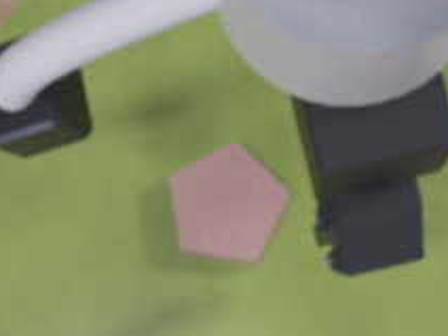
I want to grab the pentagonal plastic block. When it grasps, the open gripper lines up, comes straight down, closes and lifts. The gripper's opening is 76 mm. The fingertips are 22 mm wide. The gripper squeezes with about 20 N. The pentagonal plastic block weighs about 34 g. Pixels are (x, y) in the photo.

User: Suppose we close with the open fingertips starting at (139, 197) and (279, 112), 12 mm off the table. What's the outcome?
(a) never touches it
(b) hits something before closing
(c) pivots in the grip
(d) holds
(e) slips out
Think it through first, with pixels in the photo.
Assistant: Way in: clear.
The fingers overlap it by 7 mm from their tips.
Width at the pads: 39 mm
Once gripped, the pads press on it about 20° from head-on.
Weight: about 34 g
Center of mass: (227, 207), 20 mm horizontally from the middle of where it's gripped
The pads can hold that.
Answer: d
